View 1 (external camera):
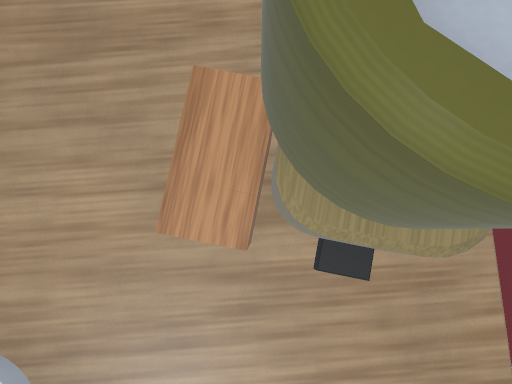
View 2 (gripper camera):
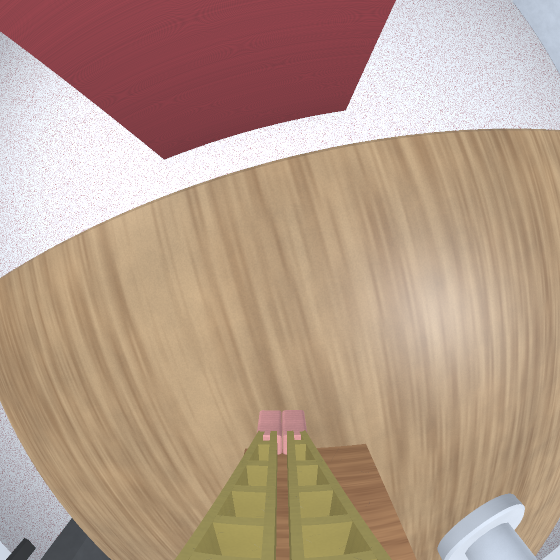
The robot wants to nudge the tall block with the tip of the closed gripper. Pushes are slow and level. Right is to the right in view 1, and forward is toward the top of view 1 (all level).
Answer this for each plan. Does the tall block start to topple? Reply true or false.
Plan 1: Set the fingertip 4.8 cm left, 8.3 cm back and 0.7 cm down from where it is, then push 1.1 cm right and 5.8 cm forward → false
